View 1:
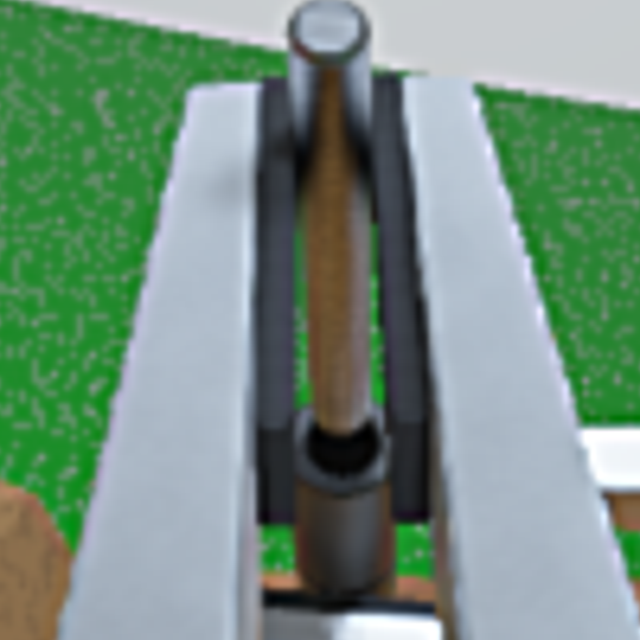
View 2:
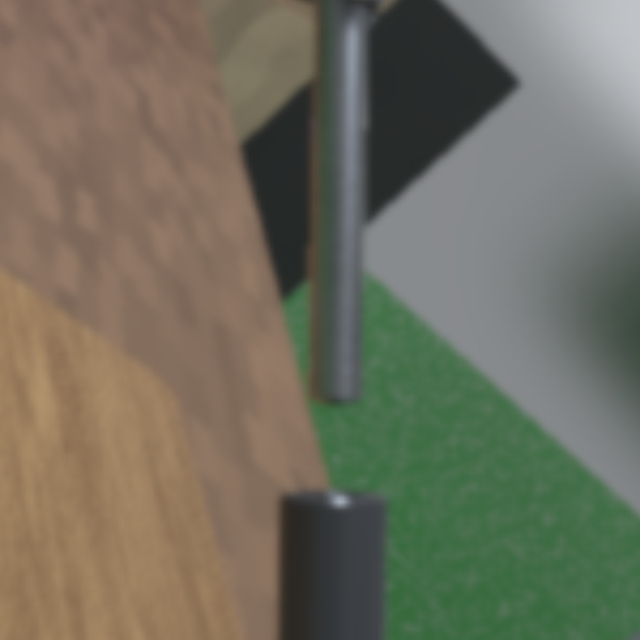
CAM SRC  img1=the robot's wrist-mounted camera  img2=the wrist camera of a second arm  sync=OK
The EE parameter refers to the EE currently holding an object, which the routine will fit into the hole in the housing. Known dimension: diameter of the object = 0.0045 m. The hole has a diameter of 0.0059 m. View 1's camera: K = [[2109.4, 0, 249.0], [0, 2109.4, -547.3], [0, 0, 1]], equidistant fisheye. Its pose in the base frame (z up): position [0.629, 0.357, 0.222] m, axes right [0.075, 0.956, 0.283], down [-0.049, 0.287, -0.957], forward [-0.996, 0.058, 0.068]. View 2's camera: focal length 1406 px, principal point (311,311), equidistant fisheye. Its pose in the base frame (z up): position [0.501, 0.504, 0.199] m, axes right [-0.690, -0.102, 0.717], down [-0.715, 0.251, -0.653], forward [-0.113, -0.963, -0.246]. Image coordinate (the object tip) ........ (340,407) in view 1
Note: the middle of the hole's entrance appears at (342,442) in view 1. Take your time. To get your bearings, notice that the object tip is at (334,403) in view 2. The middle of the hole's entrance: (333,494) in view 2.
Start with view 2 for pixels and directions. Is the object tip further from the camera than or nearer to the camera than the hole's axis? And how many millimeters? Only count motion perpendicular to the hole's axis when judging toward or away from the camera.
0.0 mm
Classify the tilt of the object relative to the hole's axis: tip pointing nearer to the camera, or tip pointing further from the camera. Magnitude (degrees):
0 degrees
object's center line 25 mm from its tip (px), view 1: (336,264)
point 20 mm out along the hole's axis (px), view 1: (338,341)
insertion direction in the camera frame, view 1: [0.05, 0.74, 0.67]
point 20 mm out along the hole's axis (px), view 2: (337,256)
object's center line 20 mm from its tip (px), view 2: (338,167)
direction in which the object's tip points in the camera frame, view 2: [-0.02, 1.00, -0.05]
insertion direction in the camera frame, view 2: [-0.02, 1.00, -0.05]
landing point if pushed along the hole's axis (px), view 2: (333,494)
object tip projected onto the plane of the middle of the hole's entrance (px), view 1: (342,442)
